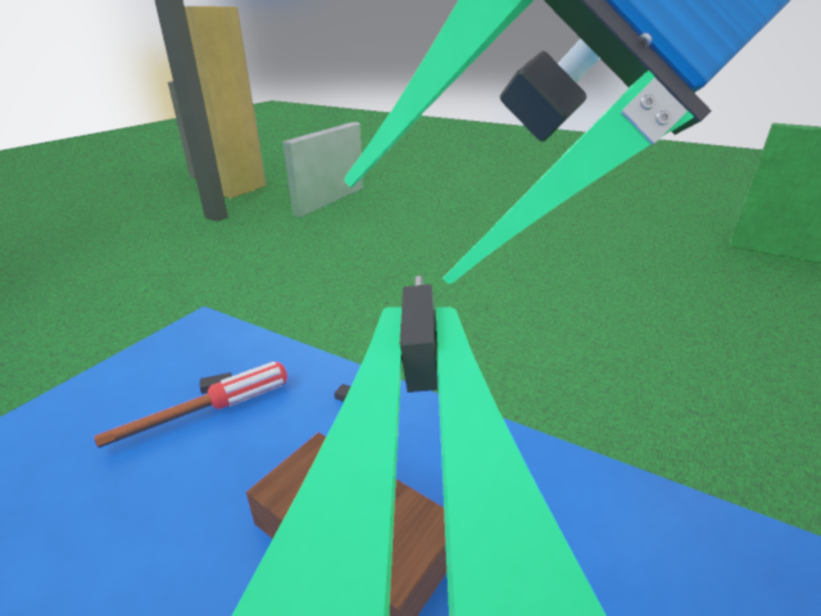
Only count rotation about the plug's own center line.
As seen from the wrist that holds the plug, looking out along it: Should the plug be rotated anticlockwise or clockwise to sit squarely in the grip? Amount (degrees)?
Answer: clockwise, 7°

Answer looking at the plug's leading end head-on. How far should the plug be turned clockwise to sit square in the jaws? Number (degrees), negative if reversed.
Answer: -7
